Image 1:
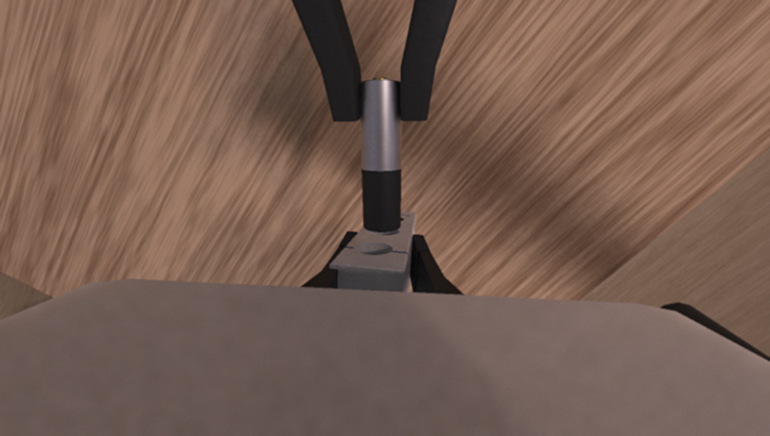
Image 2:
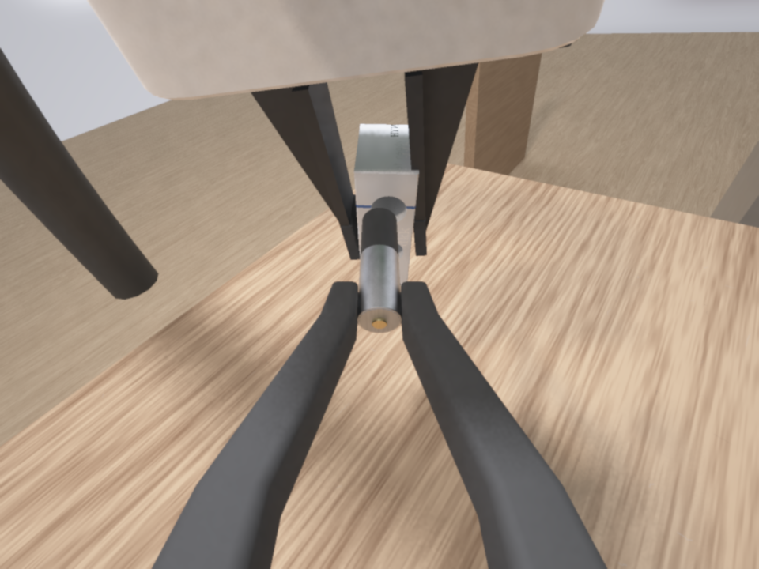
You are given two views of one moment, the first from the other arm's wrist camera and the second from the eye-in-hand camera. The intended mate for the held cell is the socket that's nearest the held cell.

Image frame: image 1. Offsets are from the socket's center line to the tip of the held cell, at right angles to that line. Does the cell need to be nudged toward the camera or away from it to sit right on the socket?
Away from it

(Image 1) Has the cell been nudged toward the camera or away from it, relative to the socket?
Toward it

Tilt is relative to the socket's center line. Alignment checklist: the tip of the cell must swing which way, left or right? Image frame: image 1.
left

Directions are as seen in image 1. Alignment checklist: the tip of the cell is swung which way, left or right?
right

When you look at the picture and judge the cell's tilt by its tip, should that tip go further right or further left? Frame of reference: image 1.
The tip should go further left.

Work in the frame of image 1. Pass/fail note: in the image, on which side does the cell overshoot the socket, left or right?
Right

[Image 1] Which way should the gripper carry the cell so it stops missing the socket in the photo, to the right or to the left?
It should carry it to the left.

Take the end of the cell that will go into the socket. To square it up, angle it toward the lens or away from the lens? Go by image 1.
Toward the lens
